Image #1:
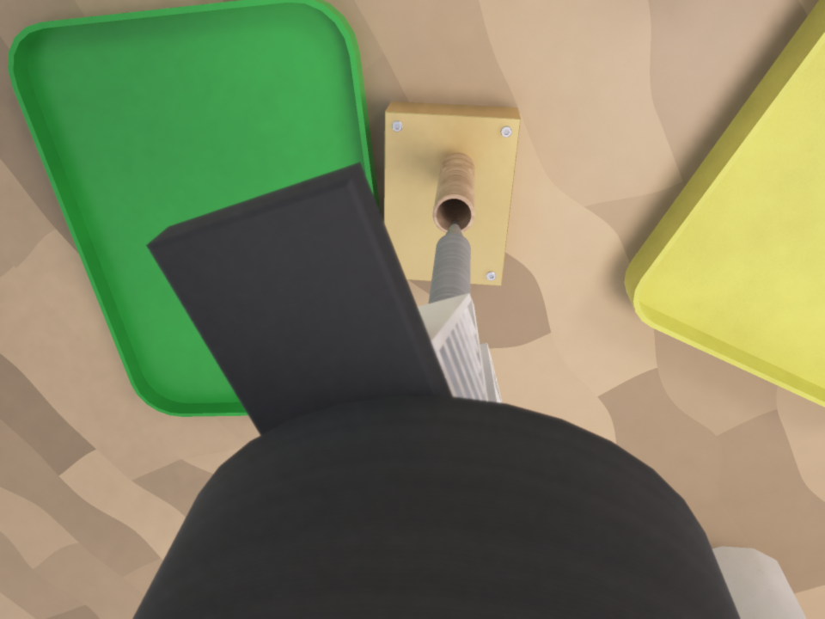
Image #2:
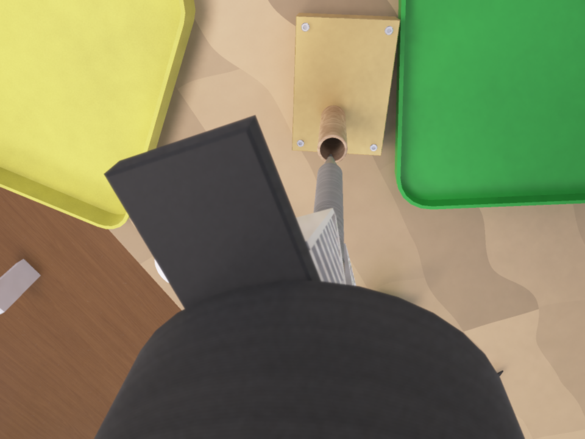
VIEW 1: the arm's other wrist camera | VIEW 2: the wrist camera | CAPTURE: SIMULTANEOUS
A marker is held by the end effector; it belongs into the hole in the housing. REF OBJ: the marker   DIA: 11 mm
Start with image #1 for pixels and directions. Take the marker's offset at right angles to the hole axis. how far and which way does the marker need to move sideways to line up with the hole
0.7 mm left
